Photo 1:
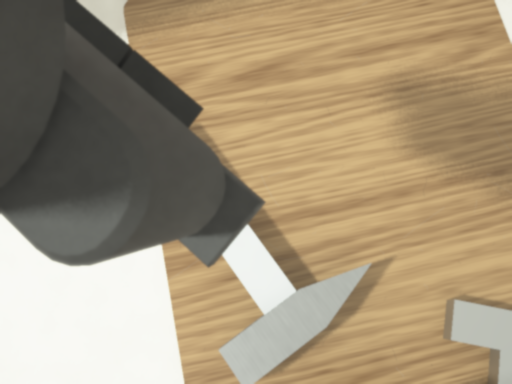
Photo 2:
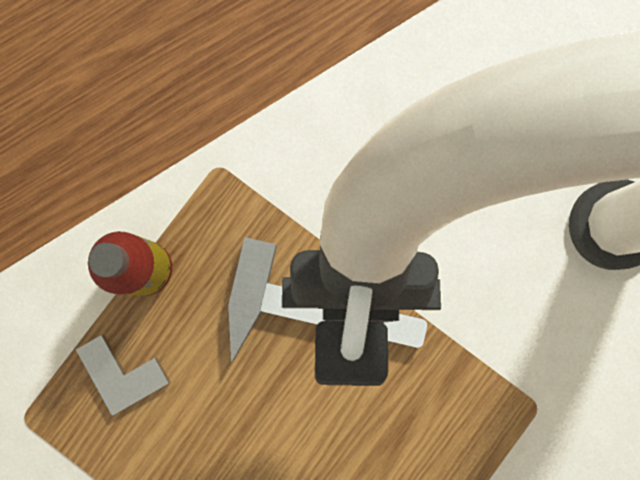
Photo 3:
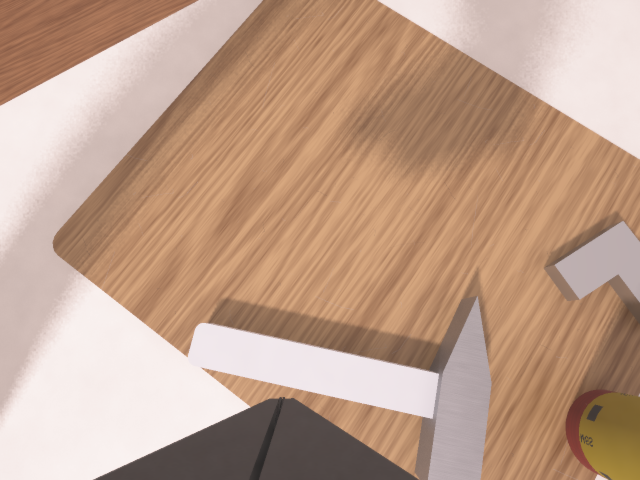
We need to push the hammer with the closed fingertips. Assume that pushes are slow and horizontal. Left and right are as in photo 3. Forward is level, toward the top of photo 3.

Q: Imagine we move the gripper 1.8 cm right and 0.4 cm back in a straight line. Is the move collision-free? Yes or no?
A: Yes
